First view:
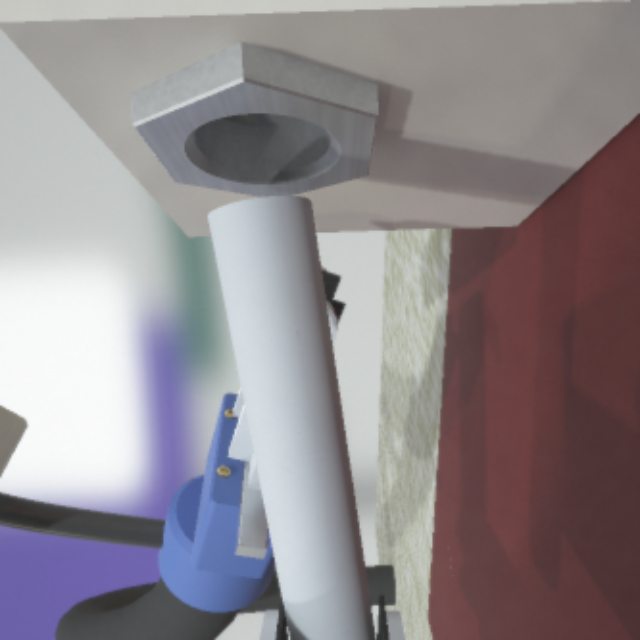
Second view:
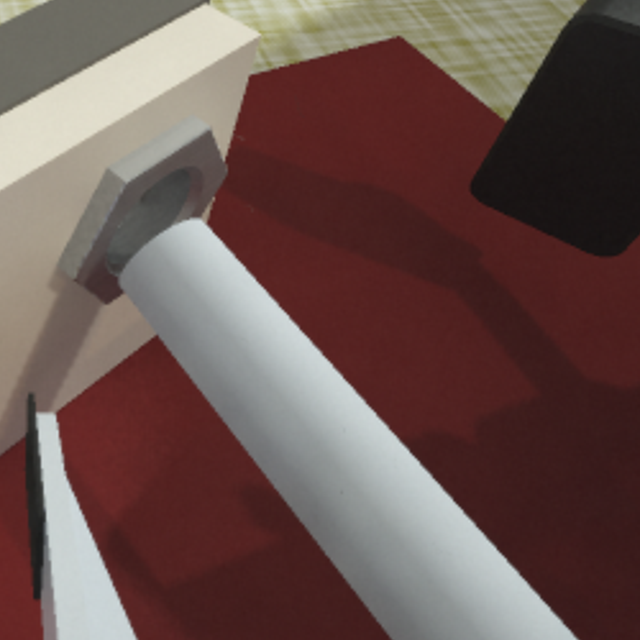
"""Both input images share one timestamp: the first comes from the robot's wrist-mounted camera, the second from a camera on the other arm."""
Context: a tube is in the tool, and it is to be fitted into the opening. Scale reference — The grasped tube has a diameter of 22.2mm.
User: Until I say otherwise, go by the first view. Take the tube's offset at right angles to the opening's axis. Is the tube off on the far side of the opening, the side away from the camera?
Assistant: Yes

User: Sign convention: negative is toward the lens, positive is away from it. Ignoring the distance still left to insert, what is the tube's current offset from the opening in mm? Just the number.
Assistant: 7.3

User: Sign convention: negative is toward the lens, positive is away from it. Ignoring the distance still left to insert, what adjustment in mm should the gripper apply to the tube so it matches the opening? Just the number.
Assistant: -7.3

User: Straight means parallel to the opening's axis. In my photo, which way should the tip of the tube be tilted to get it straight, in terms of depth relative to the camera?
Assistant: Away from the camera

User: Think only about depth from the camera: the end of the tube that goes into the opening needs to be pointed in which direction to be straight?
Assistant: Away from the camera

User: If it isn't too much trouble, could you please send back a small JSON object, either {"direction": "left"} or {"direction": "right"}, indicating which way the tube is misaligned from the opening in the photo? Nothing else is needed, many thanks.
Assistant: {"direction": "left"}

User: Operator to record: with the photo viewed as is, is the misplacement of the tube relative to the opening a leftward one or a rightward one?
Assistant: Leftward

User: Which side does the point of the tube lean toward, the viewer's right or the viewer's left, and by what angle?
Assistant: The viewer's left, 8°

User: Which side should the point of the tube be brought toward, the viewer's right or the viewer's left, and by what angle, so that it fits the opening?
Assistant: The viewer's right, 8°
